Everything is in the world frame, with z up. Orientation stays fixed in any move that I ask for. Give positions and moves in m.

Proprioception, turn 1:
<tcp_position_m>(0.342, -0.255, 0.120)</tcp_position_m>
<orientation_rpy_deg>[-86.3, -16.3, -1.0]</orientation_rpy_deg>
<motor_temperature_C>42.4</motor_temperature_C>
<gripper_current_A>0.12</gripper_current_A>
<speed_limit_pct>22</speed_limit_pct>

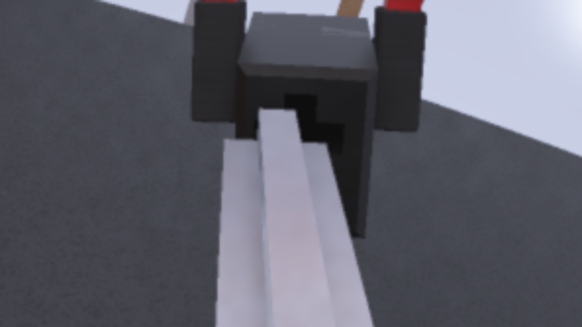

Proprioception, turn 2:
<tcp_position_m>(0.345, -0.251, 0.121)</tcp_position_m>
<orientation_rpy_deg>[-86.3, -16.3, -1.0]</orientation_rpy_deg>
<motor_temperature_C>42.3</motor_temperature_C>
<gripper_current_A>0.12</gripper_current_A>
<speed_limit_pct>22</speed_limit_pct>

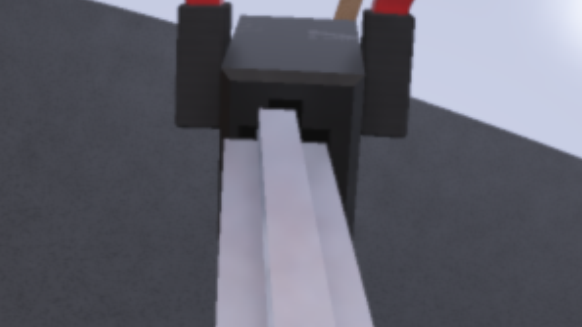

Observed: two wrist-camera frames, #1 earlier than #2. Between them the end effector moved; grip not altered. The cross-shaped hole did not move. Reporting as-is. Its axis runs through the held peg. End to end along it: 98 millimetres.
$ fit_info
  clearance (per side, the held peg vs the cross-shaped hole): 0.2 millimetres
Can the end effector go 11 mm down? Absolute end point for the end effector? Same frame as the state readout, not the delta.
(0.345, -0.251, 0.110)
